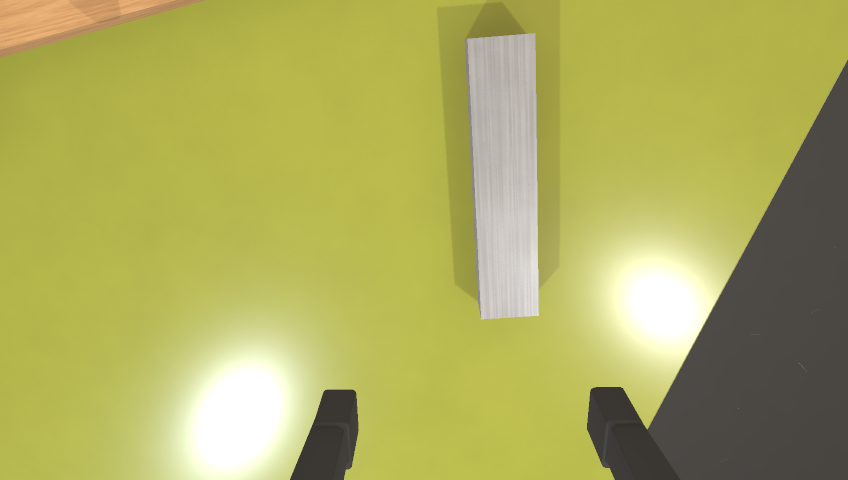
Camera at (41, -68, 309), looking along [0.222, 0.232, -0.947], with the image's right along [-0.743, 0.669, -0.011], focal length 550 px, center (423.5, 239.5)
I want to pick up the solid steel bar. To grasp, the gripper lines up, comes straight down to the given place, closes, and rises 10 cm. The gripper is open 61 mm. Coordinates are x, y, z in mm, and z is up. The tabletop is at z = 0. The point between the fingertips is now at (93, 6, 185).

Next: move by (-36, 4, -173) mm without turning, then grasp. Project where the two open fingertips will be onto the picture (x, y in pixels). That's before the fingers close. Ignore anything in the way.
(448, 186) and (560, 185)

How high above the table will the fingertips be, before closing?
12 mm

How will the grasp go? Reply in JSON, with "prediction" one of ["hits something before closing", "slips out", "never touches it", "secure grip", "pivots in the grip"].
{"prediction": "secure grip"}

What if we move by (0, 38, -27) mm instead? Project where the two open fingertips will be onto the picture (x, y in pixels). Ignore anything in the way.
(448, 434) and (635, 432)

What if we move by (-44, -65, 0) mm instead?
(295, 114) and (572, 110)

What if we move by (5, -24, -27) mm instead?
(302, 314) and (503, 311)

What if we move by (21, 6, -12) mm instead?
(327, 437) and (532, 435)

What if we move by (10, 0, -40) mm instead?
(350, 354) and (531, 353)

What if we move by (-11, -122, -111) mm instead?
(200, 32) and (351, 29)

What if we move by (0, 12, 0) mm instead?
(389, 439) and (615, 437)
